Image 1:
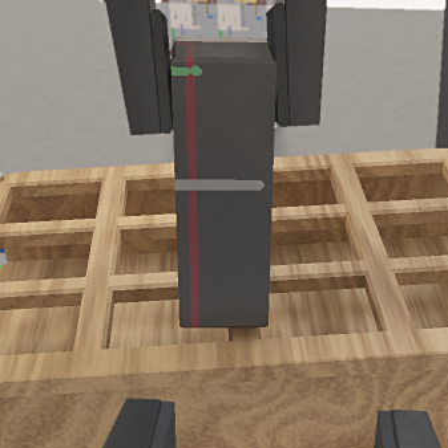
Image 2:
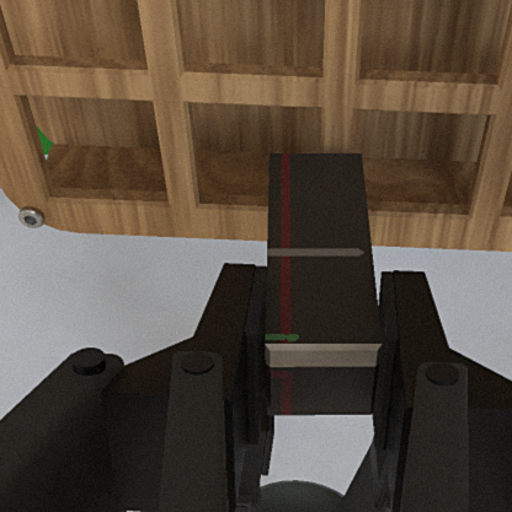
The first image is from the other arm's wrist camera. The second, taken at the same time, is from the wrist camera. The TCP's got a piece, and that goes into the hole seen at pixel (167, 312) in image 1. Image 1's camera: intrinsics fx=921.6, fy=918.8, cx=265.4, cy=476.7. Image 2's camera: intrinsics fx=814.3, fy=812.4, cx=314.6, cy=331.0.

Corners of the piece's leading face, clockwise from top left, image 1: (183,293), (259,292), (264,327), (183,328)
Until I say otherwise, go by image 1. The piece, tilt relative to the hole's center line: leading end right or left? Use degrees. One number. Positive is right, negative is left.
-4
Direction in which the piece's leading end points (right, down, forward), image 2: [-0.02, -0.73, 0.68]
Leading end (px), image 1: (222,309)
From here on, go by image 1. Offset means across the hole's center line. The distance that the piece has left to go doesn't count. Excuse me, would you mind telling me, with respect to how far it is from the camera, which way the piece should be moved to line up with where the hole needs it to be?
Farther from the camera
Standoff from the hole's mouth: 2 mm
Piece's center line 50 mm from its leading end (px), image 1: (222,67)
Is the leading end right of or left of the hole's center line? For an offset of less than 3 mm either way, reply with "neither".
Right
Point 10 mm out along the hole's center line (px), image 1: (163,271)
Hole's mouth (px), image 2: (256,161)
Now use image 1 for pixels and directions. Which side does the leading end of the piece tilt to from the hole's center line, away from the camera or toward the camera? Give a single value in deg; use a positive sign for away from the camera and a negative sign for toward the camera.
-3
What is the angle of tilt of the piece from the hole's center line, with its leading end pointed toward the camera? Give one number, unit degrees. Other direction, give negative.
3
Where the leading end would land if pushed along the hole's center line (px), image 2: (314,181)
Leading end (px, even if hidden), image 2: (314,188)
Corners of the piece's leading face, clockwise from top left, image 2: (273,154), (357,154), (352,220), (274,219)
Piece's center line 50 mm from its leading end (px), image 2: (321,368)
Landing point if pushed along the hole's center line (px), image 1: (223,319)
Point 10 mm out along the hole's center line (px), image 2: (252,192)
